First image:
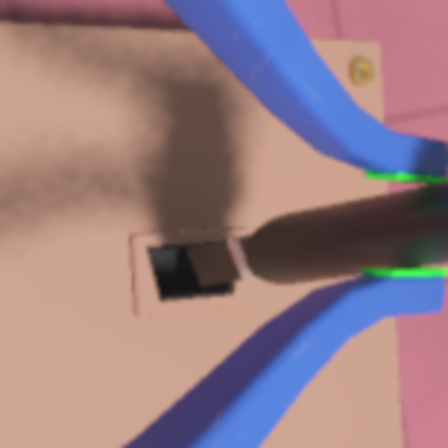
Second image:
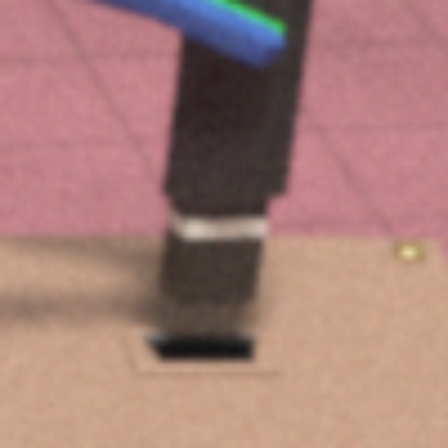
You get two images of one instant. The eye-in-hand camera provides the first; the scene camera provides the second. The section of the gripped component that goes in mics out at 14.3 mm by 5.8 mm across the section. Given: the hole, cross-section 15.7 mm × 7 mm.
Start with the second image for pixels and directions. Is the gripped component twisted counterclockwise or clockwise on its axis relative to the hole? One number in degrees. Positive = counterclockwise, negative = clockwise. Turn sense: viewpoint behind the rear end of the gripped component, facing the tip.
8
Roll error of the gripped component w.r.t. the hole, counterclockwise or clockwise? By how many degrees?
Counterclockwise, 8 degrees
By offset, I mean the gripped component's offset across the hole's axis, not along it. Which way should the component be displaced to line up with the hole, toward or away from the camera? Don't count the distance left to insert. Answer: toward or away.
toward
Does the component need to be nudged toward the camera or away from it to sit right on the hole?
Toward it
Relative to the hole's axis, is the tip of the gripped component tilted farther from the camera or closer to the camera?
Closer
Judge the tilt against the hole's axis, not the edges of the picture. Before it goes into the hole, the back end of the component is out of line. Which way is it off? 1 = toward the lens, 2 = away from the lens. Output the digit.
2
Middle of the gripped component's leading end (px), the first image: (227, 259)
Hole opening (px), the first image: (196, 270)
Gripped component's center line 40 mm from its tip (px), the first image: (415, 227)
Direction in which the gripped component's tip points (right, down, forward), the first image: [-0.65, 0.11, 0.75]
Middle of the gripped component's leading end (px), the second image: (211, 296)
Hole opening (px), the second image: (202, 347)
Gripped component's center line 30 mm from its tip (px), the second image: (237, 93)
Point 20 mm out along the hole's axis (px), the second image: (220, 221)
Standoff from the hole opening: 7.3 mm
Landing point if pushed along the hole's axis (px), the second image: (204, 342)
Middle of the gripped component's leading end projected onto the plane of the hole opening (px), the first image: (198, 260)
